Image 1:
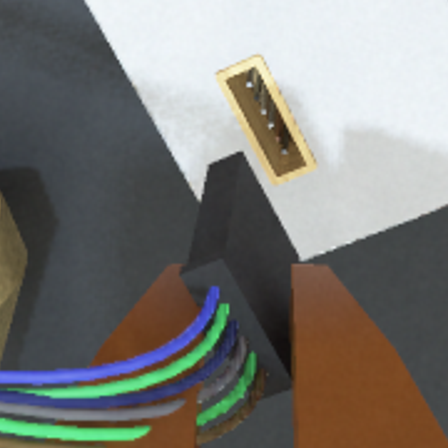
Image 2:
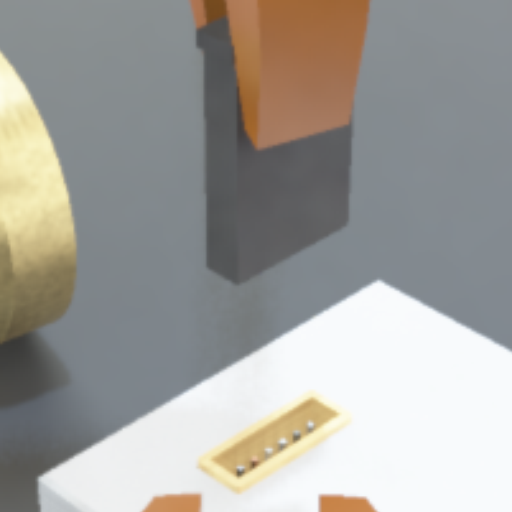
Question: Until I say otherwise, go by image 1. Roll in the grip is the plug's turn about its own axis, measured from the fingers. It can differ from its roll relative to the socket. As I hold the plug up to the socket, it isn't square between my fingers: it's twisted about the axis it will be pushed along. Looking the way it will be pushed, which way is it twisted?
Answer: Counterclockwise
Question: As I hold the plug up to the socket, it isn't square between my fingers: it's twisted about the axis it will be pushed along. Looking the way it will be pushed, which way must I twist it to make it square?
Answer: Clockwise
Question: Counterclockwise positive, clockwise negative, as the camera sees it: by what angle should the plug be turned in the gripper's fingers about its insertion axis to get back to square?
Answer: -26°
